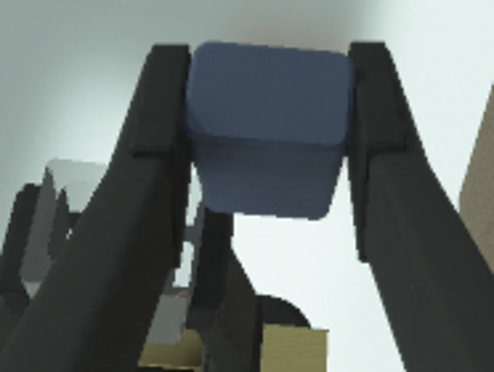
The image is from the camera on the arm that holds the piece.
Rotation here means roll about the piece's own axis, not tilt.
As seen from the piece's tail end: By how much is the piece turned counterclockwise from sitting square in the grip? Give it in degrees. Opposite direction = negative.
-5.9
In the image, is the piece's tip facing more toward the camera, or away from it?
Away
